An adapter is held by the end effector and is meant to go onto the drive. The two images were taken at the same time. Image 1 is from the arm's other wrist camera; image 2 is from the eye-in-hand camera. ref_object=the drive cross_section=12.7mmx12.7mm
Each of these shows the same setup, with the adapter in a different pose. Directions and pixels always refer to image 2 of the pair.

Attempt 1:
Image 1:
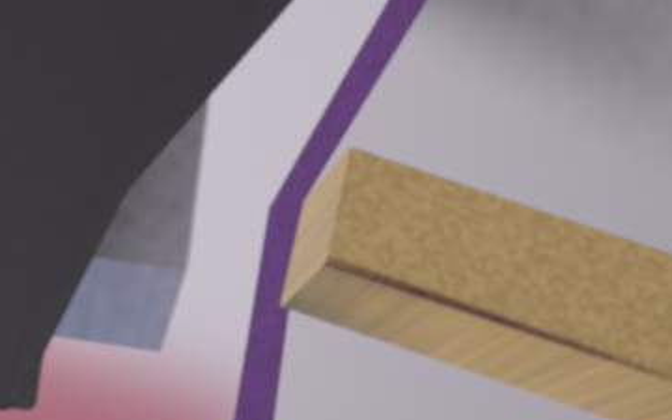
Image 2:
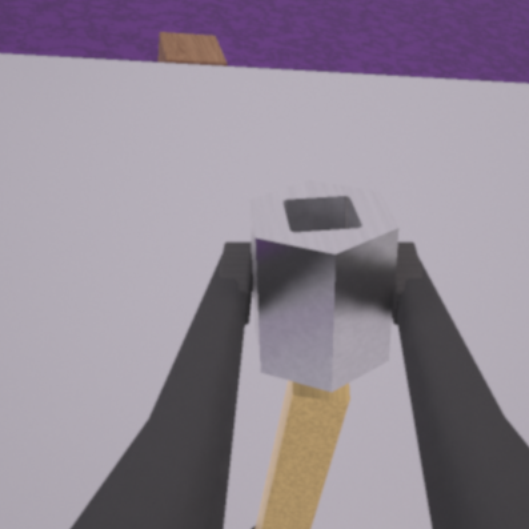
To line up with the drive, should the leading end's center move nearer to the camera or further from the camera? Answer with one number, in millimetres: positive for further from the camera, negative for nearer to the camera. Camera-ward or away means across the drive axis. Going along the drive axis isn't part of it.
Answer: 4.2
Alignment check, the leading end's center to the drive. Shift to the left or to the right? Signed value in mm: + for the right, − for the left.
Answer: 2.1
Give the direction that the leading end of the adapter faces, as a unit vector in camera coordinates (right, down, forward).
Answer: [0.00, 0.87, 0.50]

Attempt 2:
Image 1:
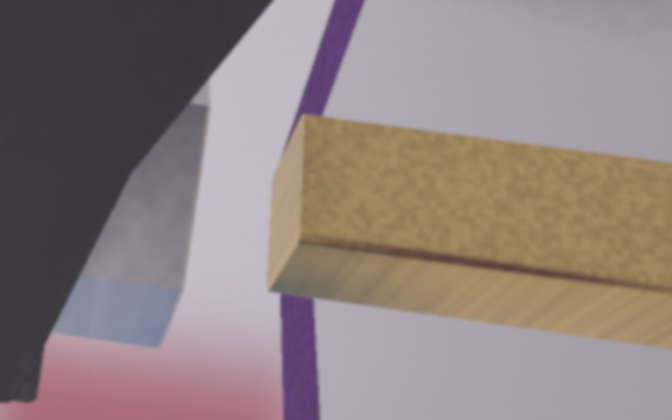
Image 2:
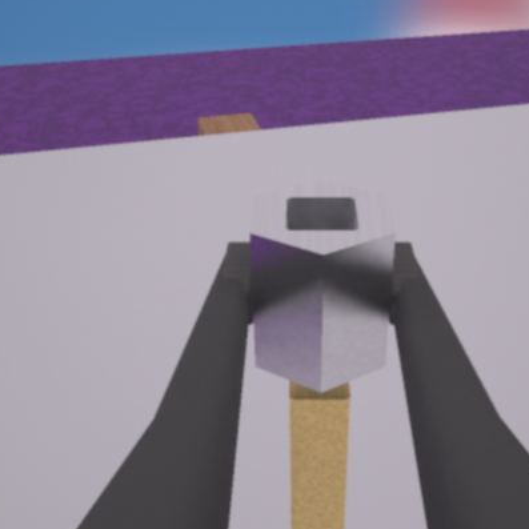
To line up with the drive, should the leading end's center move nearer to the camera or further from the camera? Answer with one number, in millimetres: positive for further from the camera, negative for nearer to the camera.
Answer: 0.0
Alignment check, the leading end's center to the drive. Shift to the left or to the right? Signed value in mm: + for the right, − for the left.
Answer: 0.0
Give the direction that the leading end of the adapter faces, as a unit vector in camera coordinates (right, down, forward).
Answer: [0.00, 0.87, 0.50]

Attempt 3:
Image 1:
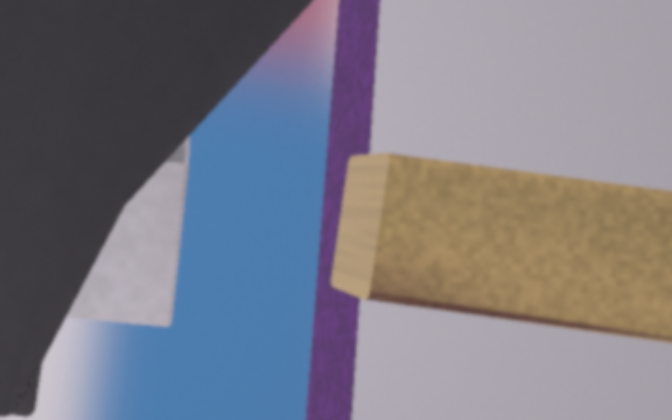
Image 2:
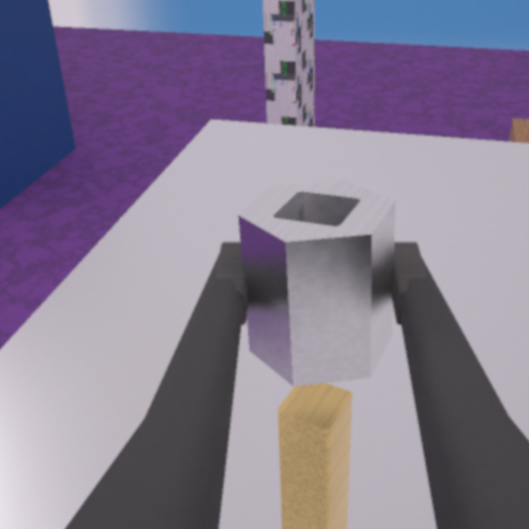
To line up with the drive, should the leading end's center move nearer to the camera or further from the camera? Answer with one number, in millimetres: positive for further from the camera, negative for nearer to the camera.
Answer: 0.9
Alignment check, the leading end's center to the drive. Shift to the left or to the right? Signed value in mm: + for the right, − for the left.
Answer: -1.2
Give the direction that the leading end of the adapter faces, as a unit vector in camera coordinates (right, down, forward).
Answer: [0.04, 0.90, 0.44]
